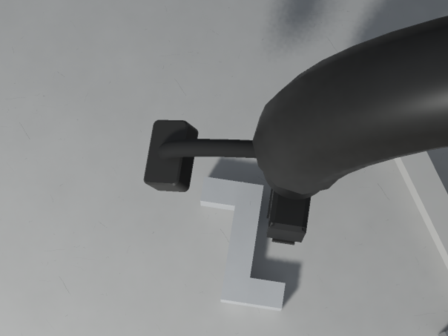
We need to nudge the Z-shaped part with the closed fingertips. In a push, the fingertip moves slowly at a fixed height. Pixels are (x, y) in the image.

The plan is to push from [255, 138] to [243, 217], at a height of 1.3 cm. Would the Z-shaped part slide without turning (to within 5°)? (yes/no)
yes
